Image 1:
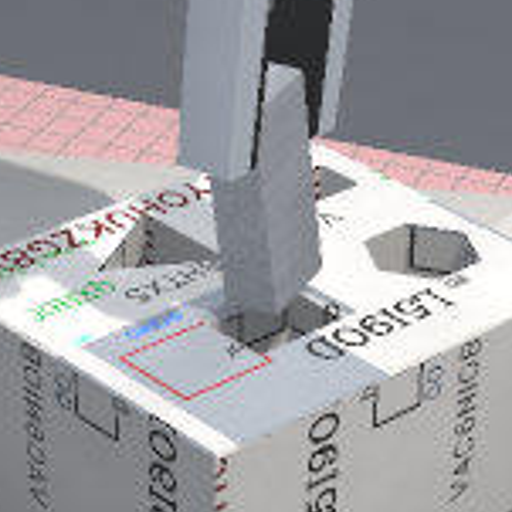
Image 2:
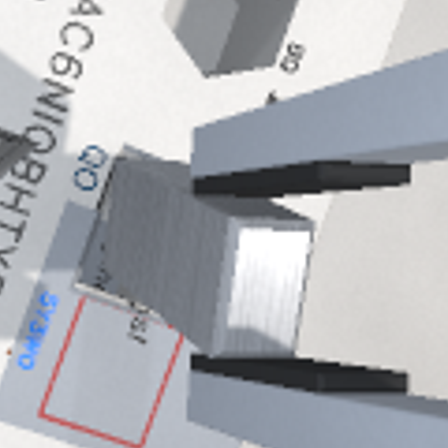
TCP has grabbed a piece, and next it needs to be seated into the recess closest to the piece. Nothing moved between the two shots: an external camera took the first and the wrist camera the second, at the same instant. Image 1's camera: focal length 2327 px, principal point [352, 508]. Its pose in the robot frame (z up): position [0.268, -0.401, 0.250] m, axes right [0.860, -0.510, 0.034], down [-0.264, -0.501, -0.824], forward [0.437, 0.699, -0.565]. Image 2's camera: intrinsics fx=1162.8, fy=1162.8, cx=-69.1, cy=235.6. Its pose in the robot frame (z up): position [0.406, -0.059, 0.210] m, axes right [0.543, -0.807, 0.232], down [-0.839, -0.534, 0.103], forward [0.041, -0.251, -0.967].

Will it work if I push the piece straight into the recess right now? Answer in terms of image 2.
Not yet. Tilt the piece's back end 8° up in the image, pivoting on its tip. Roll it 18° clockwise, as seen from its back end. Move the piece 2.7 mm down in the image and 2.6 mm away from the camera. Then push it straight in.
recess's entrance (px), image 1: [276, 314]
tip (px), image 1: [275, 290]
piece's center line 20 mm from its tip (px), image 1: [262, 182]
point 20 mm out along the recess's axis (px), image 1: [278, 201]
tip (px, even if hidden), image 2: [140, 213]
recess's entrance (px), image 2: [146, 236]
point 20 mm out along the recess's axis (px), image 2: [216, 253]
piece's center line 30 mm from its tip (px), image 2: [236, 273]
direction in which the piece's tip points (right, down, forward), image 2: [-0.17, -0.23, 0.96]
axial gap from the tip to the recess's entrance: 2.3 mm
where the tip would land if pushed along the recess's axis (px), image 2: [133, 212]
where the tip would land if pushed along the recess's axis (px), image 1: [274, 302]

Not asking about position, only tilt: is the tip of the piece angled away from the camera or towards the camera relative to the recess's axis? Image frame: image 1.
away

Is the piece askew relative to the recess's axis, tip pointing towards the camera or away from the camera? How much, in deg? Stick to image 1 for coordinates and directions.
away, 5°

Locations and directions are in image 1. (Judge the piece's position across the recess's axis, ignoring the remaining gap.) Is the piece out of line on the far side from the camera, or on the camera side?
On the far side from the camera, 3.8 mm.

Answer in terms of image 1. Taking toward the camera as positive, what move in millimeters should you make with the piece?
3.8 mm
